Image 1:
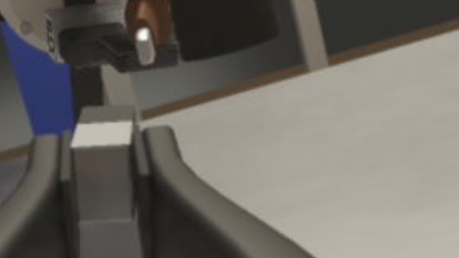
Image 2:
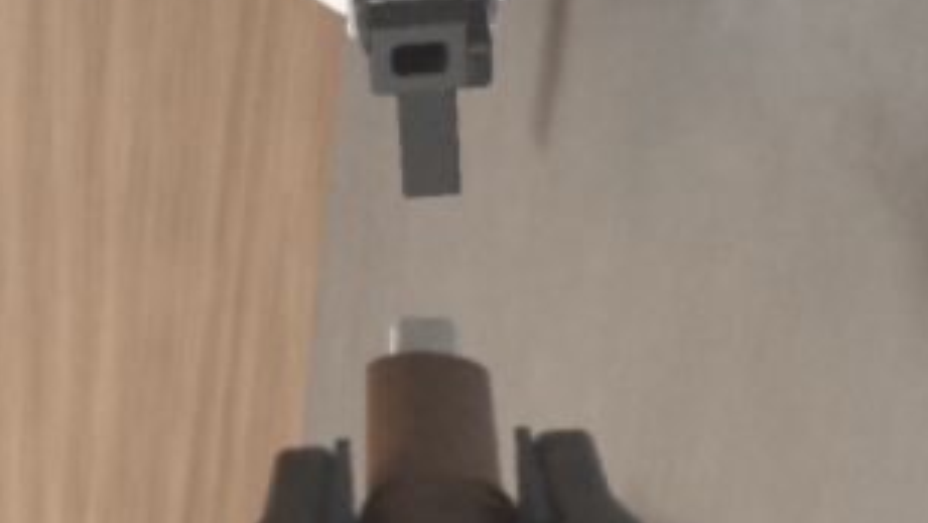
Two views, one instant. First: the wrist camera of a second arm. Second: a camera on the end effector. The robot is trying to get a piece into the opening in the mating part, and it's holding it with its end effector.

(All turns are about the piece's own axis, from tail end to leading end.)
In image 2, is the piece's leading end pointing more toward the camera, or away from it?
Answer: Away
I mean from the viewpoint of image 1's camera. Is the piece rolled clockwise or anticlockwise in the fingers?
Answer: Anticlockwise
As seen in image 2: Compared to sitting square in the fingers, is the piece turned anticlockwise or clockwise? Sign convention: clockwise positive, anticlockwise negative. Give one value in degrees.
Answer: 9
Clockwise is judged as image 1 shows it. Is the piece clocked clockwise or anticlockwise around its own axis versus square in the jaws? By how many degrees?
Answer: Anticlockwise, 9°
